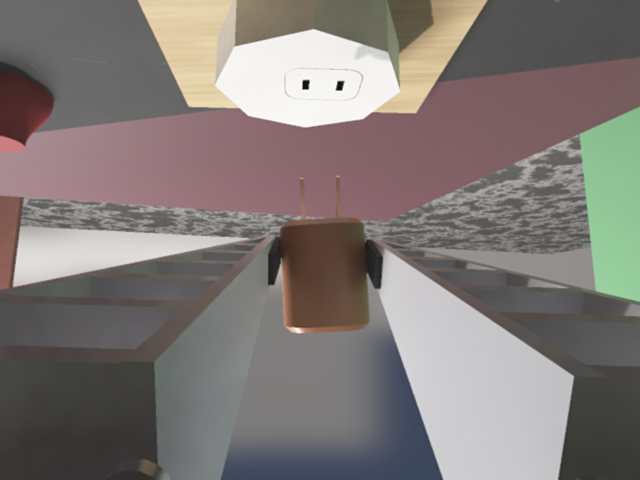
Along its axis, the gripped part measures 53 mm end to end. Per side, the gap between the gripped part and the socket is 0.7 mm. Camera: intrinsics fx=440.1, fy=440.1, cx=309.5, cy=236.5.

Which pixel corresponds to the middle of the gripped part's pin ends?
(319, 178)
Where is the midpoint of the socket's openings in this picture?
(322, 85)
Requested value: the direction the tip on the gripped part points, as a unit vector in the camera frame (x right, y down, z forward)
[-0.05, -1.00, 0.08]
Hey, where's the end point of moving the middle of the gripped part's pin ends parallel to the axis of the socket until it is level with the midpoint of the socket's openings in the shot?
(319, 88)
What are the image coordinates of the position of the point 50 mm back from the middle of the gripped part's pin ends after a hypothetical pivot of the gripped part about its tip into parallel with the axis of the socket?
(318, 319)
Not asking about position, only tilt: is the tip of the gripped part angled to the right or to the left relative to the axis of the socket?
Left
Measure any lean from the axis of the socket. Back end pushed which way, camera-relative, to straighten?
Toward the camera.
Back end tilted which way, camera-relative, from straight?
Away from the camera.
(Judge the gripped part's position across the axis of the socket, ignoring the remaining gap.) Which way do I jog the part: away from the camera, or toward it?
toward
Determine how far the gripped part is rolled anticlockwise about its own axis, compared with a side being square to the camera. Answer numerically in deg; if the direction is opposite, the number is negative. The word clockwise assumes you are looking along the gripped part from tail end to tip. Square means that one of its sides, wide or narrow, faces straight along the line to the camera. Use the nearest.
-2
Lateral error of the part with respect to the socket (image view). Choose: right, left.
Left
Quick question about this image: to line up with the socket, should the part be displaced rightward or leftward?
It should be displaced rightward.
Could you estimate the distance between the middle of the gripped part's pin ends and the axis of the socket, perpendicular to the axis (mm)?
2.5 mm
